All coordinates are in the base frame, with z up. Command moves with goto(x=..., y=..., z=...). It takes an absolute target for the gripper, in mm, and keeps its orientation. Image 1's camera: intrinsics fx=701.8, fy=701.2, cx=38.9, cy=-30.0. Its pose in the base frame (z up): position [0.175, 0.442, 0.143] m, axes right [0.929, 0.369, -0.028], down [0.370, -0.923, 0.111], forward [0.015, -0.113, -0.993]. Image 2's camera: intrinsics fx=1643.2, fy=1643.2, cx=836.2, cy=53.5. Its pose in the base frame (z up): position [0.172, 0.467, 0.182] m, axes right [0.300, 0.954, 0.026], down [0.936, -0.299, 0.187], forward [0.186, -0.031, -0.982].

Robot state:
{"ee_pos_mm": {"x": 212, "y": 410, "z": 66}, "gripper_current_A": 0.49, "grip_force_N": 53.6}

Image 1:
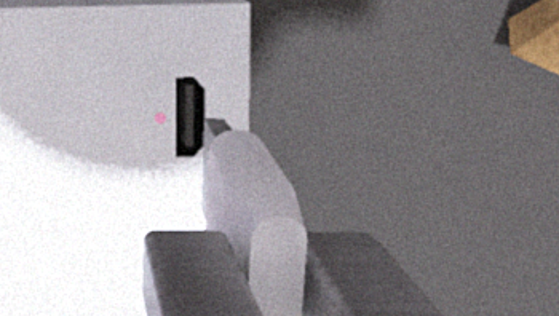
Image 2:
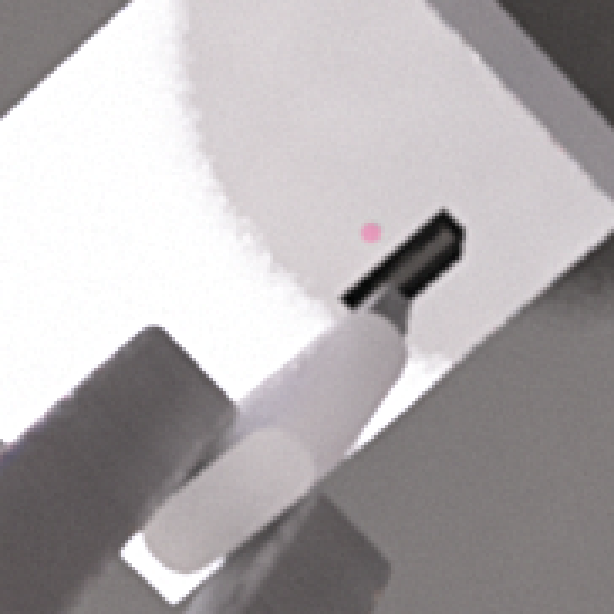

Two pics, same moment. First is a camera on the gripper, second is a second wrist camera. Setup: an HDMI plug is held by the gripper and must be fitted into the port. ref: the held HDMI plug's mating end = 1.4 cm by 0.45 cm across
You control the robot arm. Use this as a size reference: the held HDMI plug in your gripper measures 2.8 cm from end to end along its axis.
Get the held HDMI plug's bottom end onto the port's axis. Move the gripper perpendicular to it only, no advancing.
goto(x=213, y=409, z=66)
